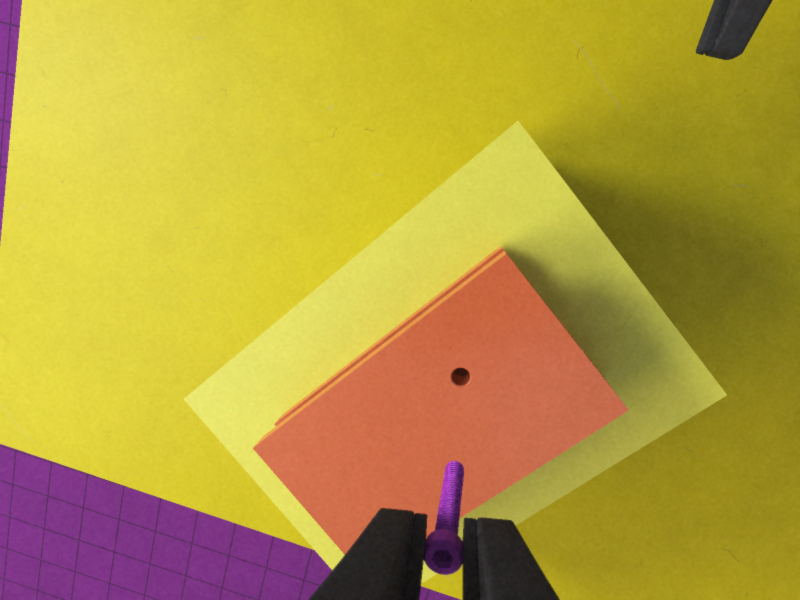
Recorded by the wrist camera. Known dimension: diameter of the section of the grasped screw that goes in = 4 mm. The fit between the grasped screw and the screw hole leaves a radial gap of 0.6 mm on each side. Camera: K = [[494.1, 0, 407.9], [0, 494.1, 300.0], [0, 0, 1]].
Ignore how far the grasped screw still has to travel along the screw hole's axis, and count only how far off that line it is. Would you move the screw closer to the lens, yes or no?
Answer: Yes

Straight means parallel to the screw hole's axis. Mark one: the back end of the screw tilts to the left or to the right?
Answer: left

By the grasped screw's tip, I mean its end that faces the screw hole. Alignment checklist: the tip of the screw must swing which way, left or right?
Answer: left

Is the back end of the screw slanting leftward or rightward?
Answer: It slants leftward.
